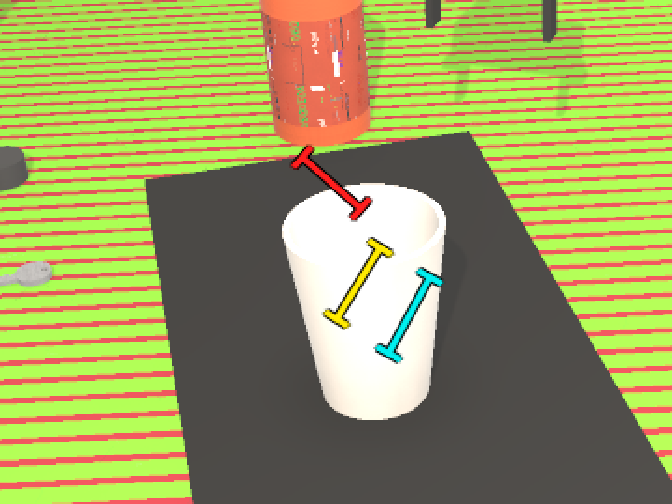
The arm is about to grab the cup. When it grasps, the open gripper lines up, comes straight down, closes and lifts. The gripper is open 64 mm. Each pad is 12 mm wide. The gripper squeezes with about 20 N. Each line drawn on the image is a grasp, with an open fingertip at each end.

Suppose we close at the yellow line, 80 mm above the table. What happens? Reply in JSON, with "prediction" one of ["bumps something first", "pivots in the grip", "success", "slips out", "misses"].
{"prediction": "success"}
